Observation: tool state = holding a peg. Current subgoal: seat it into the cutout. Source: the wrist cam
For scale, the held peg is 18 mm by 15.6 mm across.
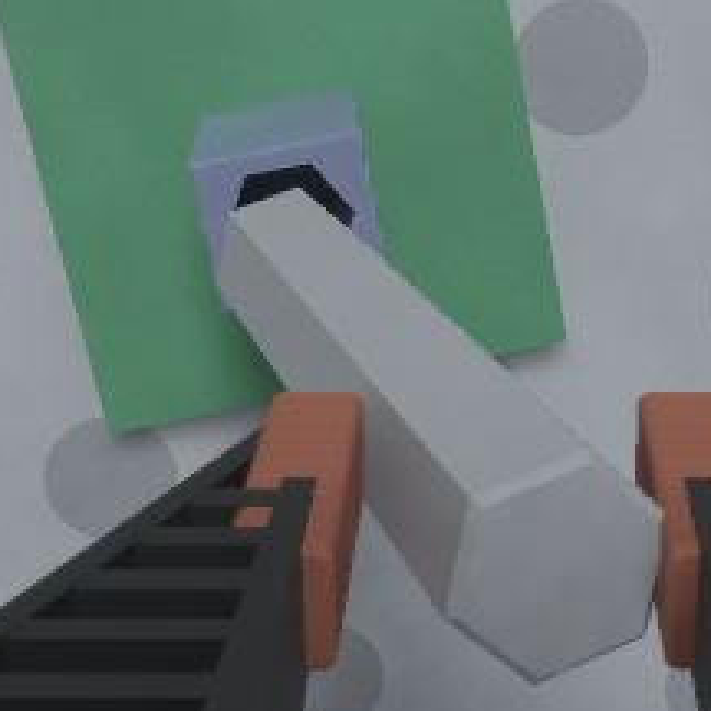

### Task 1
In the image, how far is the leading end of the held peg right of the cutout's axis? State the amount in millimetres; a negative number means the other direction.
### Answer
-0.6
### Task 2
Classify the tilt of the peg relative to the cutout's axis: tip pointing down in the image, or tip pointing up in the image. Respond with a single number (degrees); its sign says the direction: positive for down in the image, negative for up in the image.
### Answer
2
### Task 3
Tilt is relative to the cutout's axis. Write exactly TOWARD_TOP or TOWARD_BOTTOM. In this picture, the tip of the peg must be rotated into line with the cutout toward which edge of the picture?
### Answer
TOWARD_TOP
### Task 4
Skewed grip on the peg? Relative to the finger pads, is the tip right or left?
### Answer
Left
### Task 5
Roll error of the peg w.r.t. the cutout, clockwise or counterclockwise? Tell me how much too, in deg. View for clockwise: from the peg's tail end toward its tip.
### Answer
7° counterclockwise
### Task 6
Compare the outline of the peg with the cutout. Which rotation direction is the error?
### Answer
Counterclockwise
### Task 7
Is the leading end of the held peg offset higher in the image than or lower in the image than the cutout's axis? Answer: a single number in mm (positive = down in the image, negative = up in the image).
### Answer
-2.5
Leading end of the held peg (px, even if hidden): (283,256)
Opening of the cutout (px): (290,224)
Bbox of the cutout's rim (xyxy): [227, 164, 352, 283]
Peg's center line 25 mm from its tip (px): (326,304)
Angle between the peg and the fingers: 18°
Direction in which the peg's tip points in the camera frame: [-0.30, -0.28, 0.91]
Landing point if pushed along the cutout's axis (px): (285,207)
